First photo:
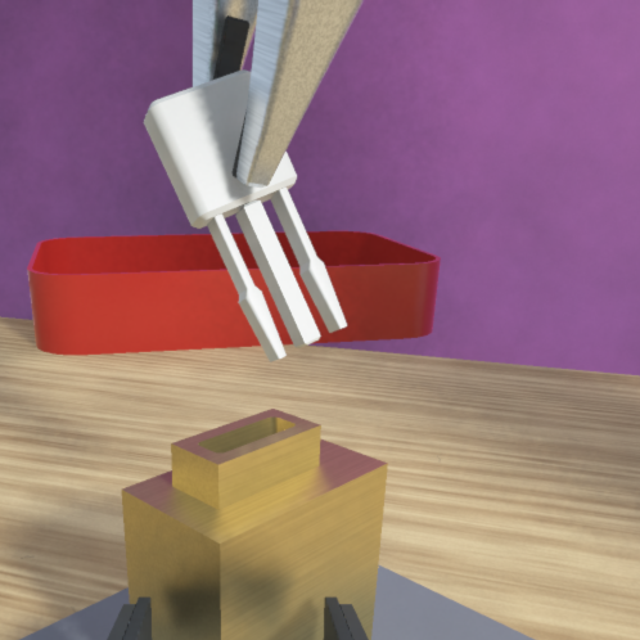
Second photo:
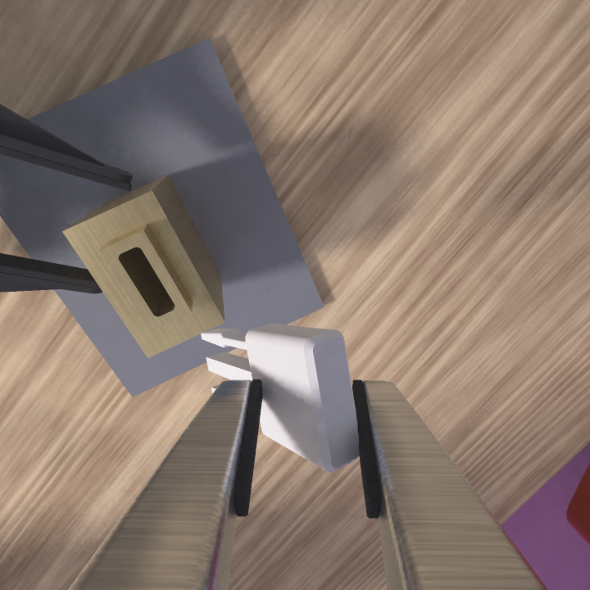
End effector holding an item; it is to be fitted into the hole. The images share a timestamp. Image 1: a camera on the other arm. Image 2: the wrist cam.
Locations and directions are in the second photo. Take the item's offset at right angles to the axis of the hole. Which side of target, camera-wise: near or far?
Far.
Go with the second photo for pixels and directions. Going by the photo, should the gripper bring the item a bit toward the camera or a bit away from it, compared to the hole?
A bit toward the camera, 15.1 mm.
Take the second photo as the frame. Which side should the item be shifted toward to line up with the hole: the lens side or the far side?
the lens side
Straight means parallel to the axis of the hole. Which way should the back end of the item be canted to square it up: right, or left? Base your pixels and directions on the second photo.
It should be canted left.
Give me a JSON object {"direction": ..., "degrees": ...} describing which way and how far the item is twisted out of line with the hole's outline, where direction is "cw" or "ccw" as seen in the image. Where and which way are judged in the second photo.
{"direction": "cw", "degrees": 20}
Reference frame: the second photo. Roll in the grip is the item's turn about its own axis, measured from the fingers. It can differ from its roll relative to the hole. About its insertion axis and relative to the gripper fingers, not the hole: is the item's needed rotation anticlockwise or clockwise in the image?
clockwise
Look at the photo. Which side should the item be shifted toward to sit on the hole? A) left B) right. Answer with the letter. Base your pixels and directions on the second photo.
A
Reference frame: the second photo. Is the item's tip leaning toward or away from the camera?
It's leaning away from the camera.
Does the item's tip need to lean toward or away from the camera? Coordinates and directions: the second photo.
It needs to lean toward the camera.
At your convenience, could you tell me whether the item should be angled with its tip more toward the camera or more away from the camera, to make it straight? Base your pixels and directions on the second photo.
Toward
